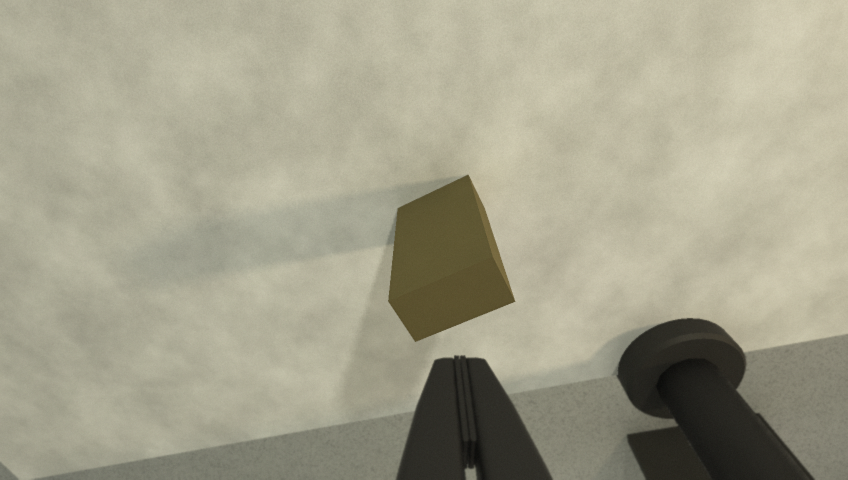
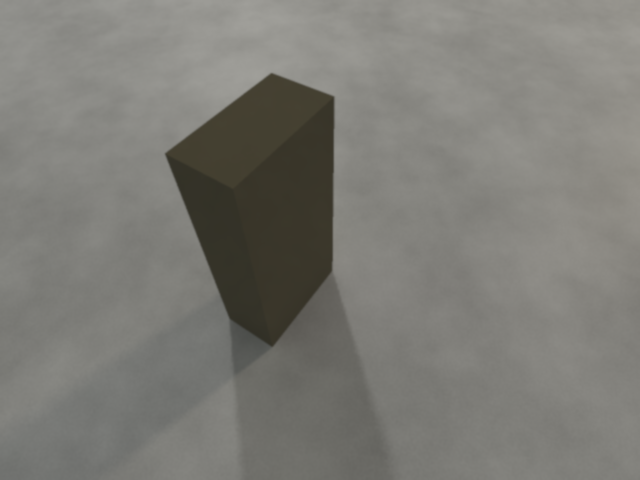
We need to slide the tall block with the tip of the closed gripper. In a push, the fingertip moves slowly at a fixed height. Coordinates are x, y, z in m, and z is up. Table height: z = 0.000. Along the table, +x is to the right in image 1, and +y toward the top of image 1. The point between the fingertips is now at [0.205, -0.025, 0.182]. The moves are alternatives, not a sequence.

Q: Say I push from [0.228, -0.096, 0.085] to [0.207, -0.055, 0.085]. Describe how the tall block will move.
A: It starts to tip over.

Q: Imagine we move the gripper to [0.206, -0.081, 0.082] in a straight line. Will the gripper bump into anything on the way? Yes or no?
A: Yes

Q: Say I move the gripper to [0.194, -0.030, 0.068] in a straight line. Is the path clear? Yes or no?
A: Yes

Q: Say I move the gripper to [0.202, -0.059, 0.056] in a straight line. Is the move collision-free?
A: No.

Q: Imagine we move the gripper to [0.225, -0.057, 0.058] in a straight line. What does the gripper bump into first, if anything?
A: The tall block
